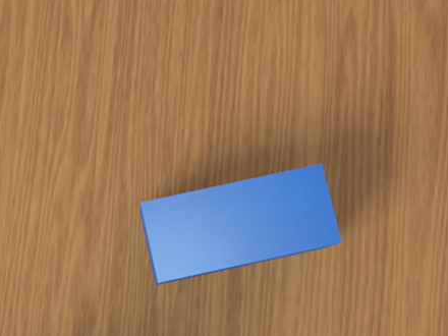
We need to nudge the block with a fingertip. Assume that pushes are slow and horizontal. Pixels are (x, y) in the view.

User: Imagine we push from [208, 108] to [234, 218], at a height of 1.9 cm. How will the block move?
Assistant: It slides along with almost no turn.
